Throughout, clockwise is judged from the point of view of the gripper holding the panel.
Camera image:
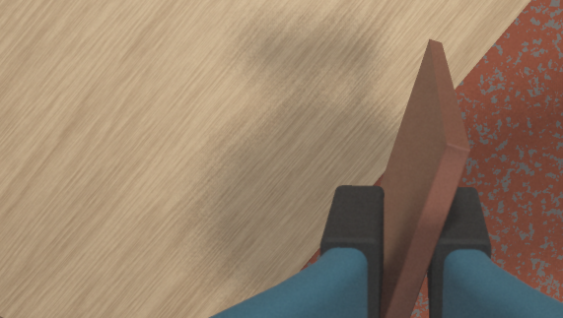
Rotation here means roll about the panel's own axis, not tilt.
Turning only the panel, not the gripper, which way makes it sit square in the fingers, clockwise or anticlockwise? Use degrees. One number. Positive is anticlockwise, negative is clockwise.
17
